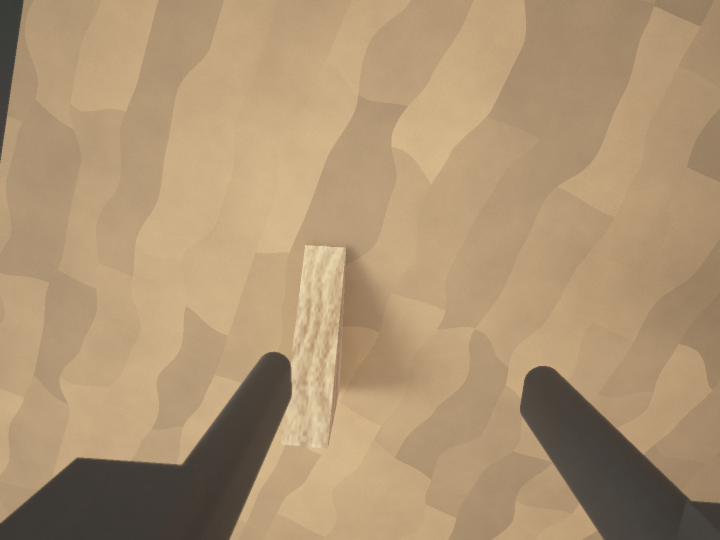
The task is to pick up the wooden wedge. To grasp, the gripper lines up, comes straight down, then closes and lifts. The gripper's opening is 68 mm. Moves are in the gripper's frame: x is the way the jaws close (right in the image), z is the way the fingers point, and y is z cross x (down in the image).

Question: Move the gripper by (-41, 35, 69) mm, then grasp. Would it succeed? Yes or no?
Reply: Yes

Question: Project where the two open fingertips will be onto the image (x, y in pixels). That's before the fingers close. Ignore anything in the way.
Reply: (254, 361) and (377, 368)

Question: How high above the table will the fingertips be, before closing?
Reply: 26 mm

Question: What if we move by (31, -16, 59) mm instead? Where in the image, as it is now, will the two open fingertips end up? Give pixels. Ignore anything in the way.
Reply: (389, 283) and (537, 289)

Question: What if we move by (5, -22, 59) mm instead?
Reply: (334, 267) and (481, 272)

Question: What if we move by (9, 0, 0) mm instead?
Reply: (323, 381) and (554, 394)

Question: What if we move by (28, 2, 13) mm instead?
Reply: (384, 369) and (590, 380)
